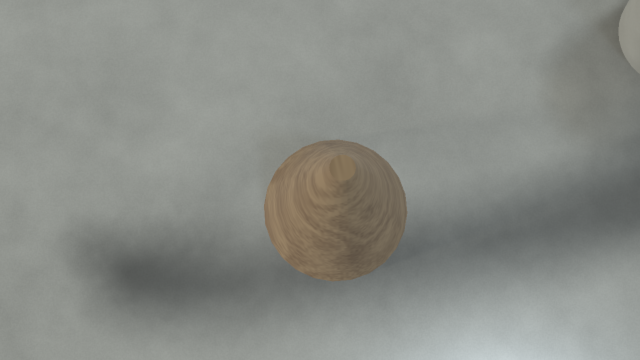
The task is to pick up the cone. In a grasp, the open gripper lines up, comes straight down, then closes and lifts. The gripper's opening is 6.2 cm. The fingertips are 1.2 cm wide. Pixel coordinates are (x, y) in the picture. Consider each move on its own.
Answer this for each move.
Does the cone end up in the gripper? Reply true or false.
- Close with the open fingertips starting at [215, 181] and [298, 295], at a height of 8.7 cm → false
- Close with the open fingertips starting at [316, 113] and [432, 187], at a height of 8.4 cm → false
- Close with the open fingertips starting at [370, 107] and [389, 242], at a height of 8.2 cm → false
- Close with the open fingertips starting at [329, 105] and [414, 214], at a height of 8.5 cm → false
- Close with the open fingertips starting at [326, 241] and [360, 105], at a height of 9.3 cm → true
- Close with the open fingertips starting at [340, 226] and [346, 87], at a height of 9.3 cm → true
